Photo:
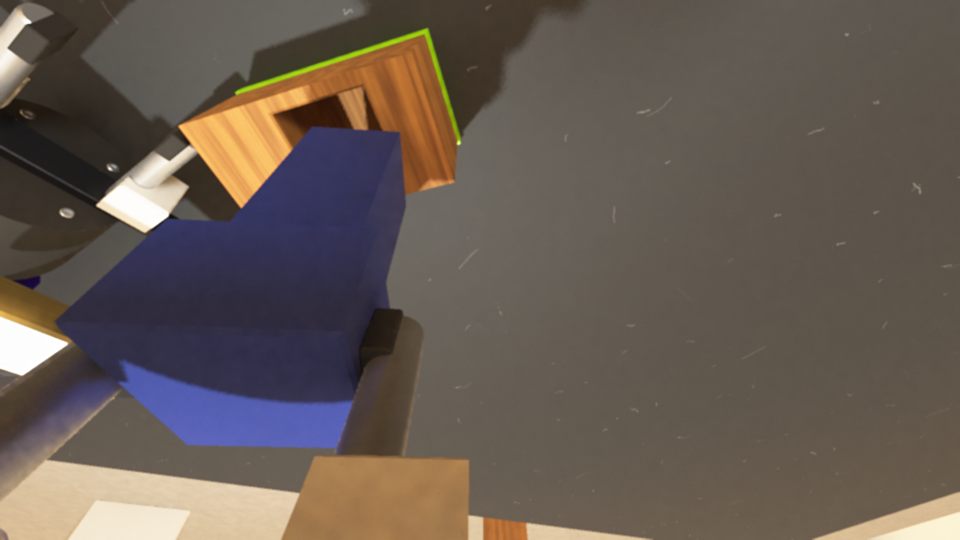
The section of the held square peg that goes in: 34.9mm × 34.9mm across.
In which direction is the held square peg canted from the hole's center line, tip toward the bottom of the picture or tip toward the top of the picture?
up
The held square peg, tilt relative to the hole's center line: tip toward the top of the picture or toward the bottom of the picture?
up
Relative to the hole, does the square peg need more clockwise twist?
No.
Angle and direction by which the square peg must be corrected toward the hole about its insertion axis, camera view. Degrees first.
18° counterclockwise
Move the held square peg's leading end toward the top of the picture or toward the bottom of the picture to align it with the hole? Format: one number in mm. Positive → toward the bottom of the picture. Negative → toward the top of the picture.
-7.8
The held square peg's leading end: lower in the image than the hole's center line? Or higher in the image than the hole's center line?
lower
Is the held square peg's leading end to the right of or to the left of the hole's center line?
right
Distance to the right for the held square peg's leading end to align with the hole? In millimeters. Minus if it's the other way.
-8.5
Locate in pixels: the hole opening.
(340, 149)
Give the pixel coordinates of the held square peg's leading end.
(362, 169)
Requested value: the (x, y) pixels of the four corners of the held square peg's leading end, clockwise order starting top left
(312, 126), (400, 131), (406, 205), (330, 202)
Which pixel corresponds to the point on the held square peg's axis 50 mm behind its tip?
(328, 239)
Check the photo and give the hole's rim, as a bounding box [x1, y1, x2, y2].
[271, 86, 402, 200]
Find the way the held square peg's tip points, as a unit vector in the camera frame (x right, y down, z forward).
[-0.01, -0.67, 0.74]
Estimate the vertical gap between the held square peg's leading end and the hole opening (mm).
2.8 mm
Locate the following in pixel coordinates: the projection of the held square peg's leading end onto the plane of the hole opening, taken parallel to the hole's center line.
(364, 166)
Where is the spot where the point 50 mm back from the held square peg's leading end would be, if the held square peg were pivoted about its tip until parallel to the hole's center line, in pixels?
(327, 233)
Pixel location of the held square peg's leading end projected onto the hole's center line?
(338, 151)
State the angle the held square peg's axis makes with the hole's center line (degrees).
3 deg
